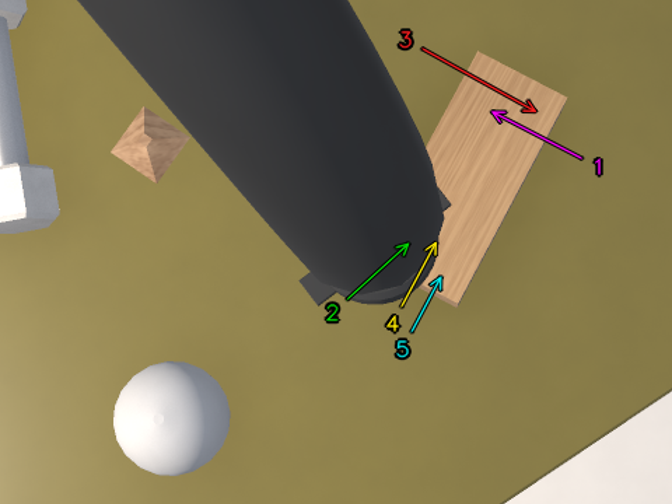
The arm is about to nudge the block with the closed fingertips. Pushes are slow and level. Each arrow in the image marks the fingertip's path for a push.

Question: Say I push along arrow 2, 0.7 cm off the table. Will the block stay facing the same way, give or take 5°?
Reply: Yes.
